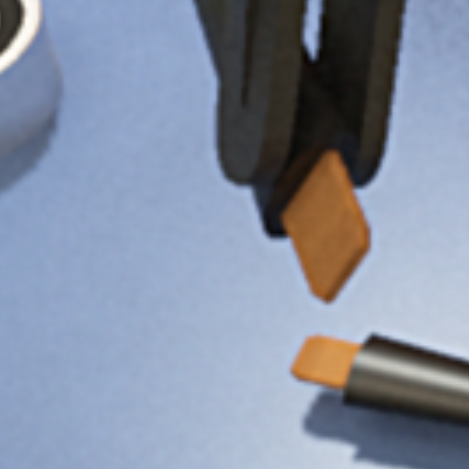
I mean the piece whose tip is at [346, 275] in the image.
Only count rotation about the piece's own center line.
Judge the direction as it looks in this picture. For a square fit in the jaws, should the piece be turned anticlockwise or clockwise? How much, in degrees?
13° anticlockwise
